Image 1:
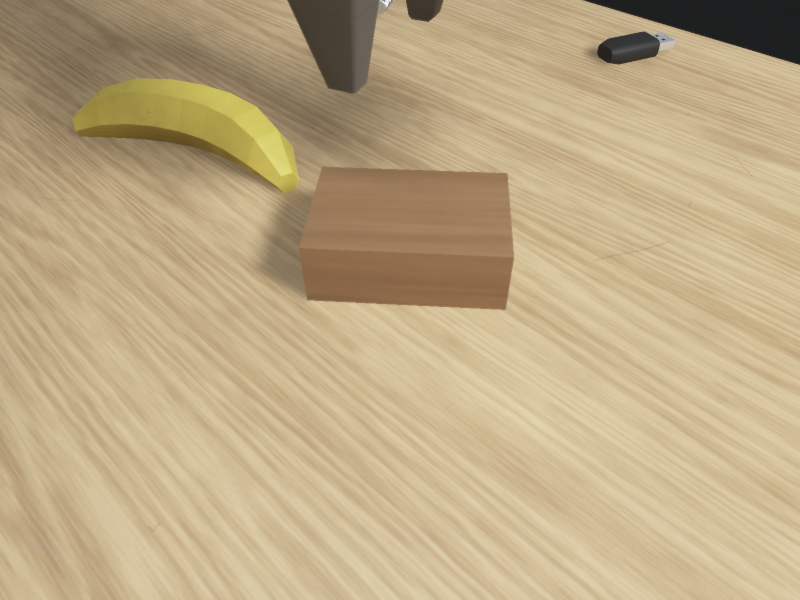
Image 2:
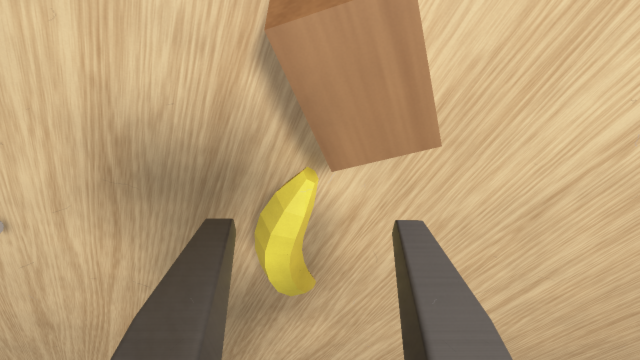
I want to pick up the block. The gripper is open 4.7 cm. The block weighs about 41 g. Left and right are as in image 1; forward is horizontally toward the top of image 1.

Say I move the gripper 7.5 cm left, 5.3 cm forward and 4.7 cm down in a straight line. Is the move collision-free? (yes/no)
yes
